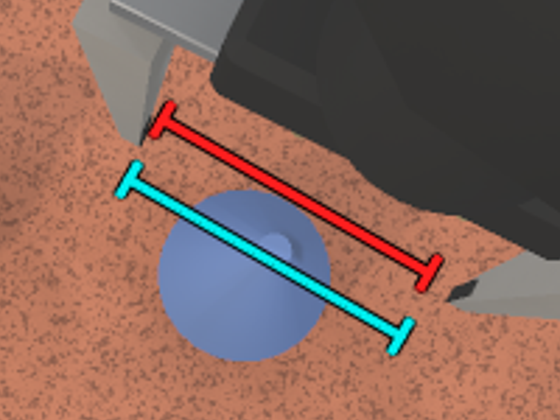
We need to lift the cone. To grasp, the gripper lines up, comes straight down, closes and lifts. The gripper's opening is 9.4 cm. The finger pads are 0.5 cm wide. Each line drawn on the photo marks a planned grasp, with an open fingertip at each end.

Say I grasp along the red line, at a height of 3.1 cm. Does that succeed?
No
